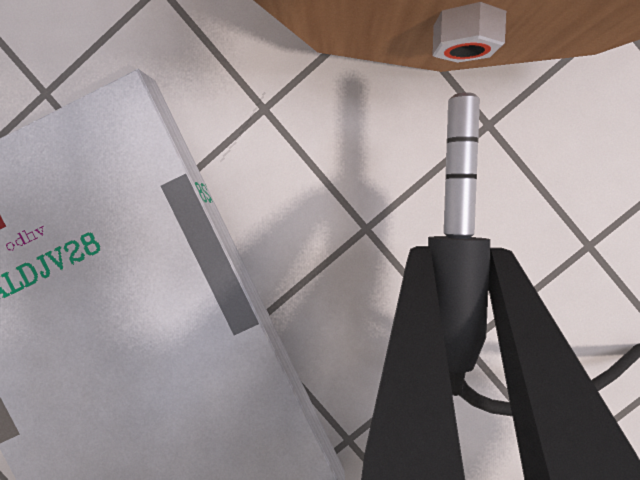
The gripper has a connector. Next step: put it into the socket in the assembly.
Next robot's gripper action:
It's lined up and straight, so slide it straight in.
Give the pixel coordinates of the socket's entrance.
(467, 51)
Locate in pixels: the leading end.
(463, 95)
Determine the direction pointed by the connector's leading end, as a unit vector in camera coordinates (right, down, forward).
[0.02, -1.00, -0.07]
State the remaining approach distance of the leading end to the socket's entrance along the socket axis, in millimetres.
9 mm
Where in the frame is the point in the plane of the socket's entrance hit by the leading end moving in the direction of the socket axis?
(465, 51)
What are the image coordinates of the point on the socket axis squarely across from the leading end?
(465, 95)
